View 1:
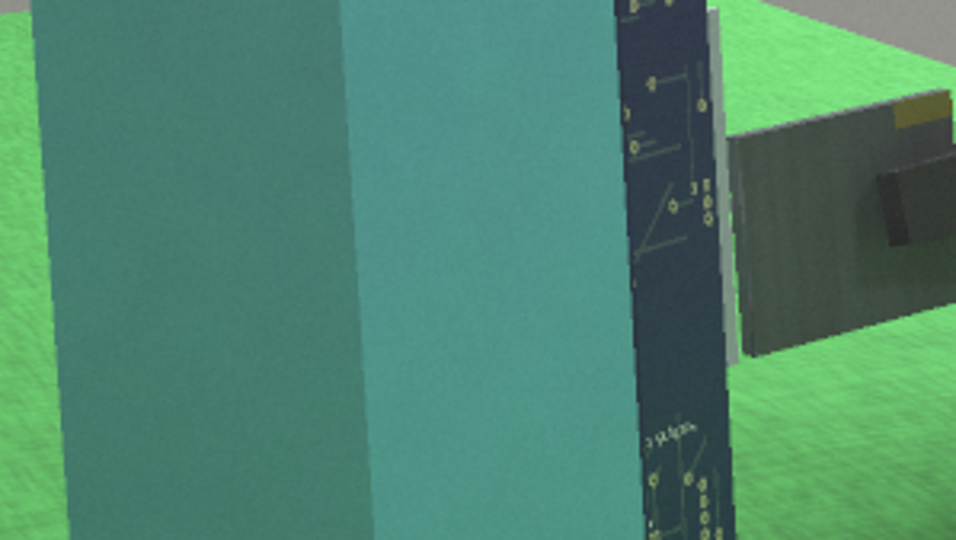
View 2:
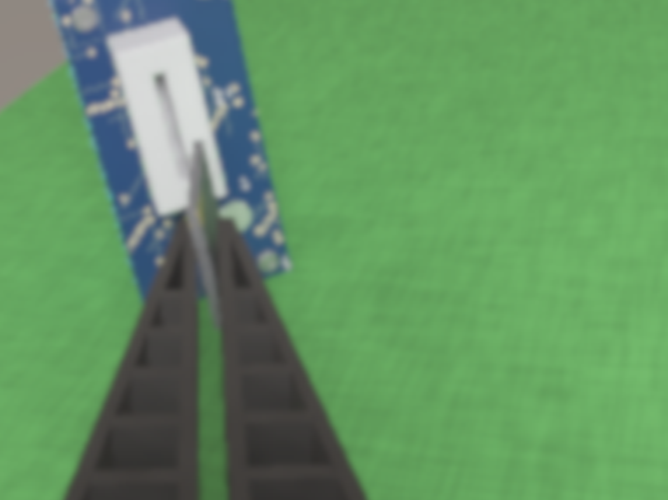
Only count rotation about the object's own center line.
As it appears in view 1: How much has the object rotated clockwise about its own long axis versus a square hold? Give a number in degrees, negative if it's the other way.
11

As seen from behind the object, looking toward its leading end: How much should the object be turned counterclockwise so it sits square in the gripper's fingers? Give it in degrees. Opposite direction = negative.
-11

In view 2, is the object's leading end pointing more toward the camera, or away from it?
Away

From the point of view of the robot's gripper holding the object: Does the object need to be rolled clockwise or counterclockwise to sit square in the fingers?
Clockwise
